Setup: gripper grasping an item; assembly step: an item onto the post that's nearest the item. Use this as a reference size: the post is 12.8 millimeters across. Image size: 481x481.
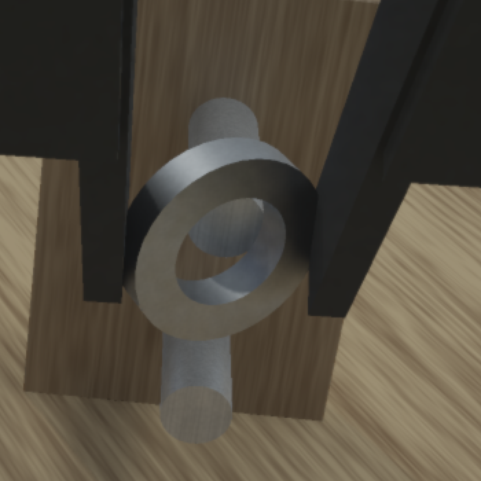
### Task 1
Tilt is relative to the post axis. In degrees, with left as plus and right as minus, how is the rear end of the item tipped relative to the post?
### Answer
-27°
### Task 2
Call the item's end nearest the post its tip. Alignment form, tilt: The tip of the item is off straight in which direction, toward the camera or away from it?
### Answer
The tip is off straight by 5° toward the camera.
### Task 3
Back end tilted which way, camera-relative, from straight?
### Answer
Away from the camera.
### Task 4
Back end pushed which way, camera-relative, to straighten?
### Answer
Toward the camera.
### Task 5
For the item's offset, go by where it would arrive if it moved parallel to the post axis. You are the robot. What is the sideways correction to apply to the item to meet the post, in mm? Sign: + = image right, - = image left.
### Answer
+2.6 mm
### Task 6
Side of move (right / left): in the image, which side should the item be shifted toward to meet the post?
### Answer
Right
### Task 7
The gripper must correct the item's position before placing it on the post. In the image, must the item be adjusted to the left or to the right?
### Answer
To the right
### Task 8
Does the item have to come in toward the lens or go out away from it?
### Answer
out
